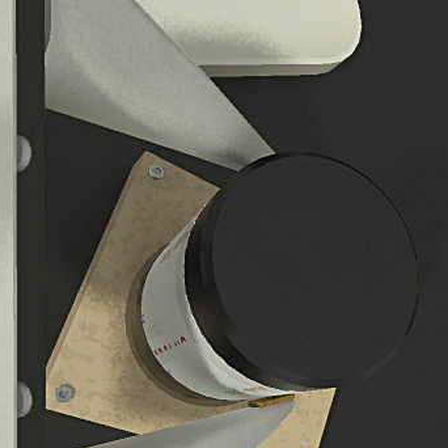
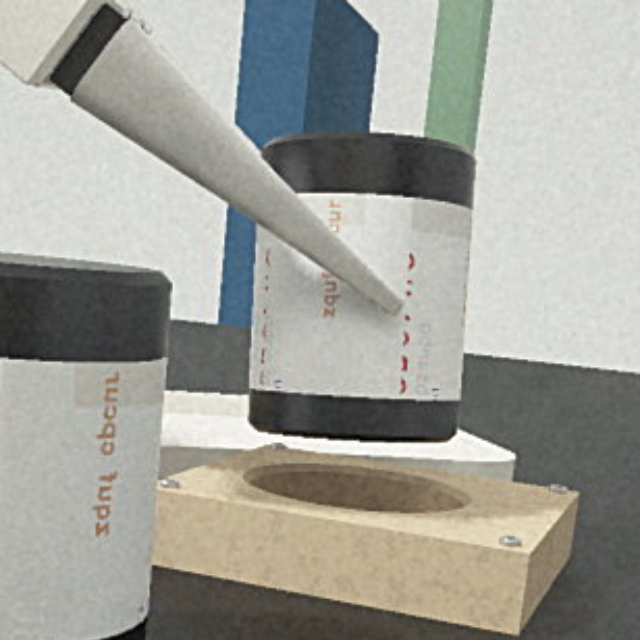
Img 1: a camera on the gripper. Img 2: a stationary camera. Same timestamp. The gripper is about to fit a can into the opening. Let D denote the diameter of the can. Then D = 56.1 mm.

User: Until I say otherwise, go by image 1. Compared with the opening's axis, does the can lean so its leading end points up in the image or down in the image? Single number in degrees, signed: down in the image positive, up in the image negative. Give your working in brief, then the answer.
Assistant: Leading end at (223, 316)
50 mm back along its center line: (282, 286)
If it were straight, that would be at (290, 303)
The difference has a component of 18.0 px up in the image
At about 3.8 px/mm, that's 18.0 / 3.8 = 4.7 mm
Its back end leans asin(4.7 / 50) = 5° that way, so its leading end points down in the image
So: +5
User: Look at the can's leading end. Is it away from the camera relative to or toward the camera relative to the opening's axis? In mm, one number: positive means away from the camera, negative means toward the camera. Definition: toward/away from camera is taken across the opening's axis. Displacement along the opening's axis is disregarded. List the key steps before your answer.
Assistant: Image 1: leading end at (223, 316), opening at (217, 318)
Image 2: leading end at (351, 435), opening at (356, 486)
Let g be the gap along the axis, d the offset away from image 1's camera, and s the offset downward in image 1
s ≈ -0.4 mm
In image 1 it looks 2.0 mm out along the axis: 0.34 g + 0.94 d = 2.0
In image 2 it looks 13.5 mm out along the axis: 0.98 g + 0.05 d - 0.18 s = 13.5
Solving: g = 13.8 mm, d = -2.9 mm
So: -2.9
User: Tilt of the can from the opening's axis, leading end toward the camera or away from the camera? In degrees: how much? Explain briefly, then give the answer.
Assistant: If it were straight, the can would be seen about 21° from end-on
It's seen about 20° from end-on
Its back end leans 21 - 20 = 1° toward the camera, so its leading end points away from the camera
So: Away, 1°
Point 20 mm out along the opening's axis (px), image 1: (238, 314)
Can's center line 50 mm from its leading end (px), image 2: (362, 245)
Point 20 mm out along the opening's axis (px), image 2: (364, 413)
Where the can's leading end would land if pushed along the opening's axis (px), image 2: (346, 485)
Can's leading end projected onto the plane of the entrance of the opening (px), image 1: (209, 319)
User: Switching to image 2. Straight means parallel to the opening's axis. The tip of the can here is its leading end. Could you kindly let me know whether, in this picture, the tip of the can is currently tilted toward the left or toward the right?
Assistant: The tip is tilted toward the right.
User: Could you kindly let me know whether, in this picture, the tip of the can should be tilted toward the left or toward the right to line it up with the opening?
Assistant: The tip should be tilted toward the left.
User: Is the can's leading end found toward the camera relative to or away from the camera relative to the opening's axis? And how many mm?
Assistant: Toward, 0.4 mm
